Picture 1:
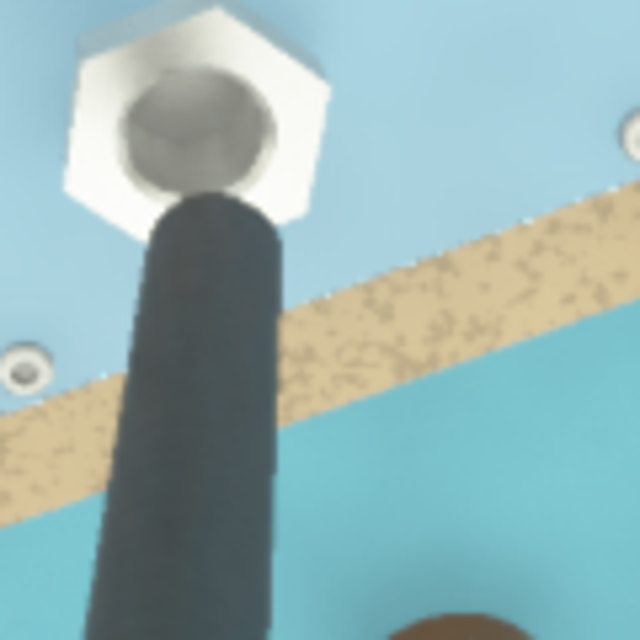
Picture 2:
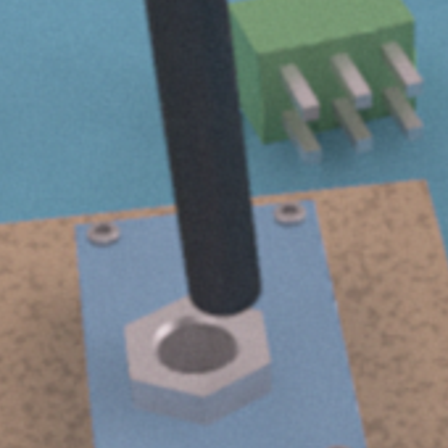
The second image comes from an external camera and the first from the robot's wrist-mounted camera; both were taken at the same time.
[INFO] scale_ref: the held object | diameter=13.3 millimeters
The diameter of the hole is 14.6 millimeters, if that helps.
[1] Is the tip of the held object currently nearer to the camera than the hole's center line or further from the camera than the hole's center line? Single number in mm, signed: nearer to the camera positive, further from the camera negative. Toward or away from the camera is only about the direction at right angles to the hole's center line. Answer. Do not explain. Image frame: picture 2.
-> 1.3
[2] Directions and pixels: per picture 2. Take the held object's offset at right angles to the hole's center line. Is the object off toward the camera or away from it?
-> toward
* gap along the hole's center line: 13.3 mm
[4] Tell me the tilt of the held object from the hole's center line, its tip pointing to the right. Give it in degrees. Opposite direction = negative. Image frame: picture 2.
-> 2
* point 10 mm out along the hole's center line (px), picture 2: (193, 301)
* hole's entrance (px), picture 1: (195, 138)
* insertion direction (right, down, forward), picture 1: [0.00, -0.42, 0.91]
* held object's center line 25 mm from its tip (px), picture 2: (211, 191)
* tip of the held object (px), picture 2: (225, 289)
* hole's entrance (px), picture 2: (196, 344)
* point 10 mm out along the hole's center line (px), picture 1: (204, 183)
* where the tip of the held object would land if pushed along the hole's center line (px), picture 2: (229, 346)
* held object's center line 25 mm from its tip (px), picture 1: (200, 395)
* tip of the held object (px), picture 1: (214, 252)
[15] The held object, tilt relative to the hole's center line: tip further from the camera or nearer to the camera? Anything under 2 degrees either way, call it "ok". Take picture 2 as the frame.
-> further
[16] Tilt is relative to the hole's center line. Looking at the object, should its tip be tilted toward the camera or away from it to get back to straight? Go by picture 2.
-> toward
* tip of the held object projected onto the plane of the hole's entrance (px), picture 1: (201, 190)
